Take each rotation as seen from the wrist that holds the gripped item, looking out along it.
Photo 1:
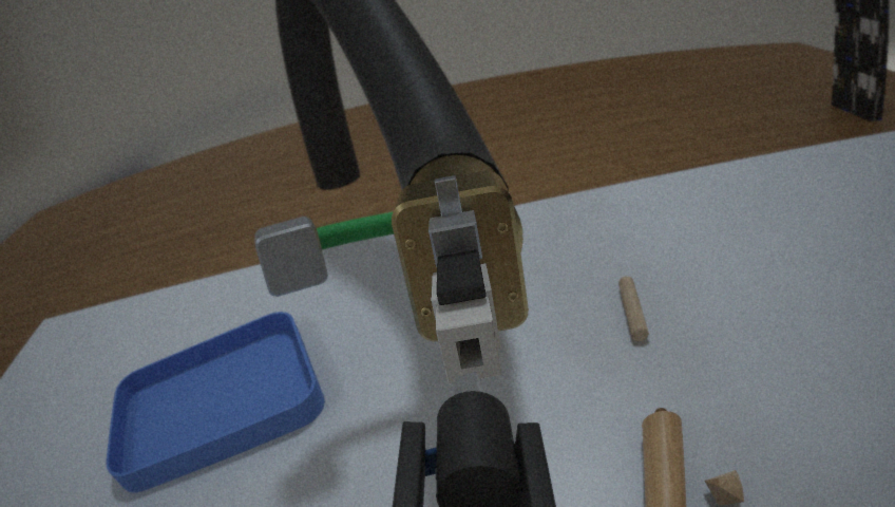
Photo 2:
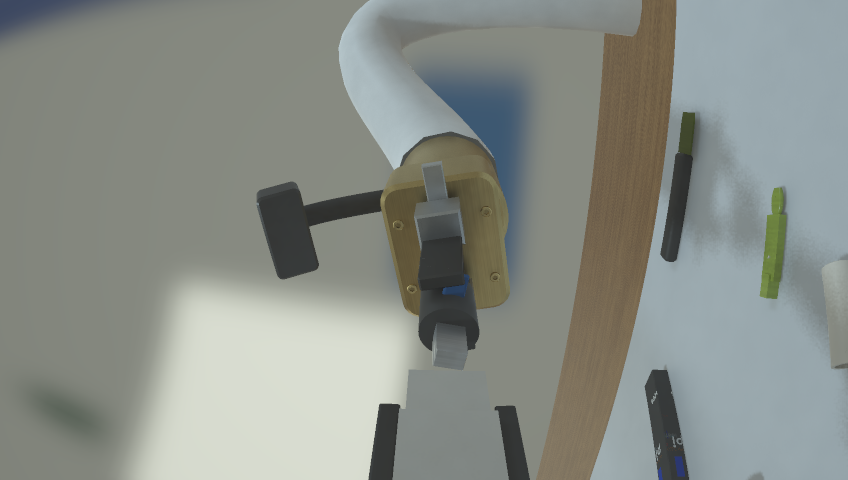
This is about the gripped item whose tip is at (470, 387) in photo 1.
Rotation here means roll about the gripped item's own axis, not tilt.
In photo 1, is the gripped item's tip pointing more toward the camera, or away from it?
Away
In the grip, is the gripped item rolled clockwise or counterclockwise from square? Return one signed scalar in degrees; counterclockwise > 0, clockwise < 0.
21
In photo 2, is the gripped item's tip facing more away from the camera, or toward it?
Toward
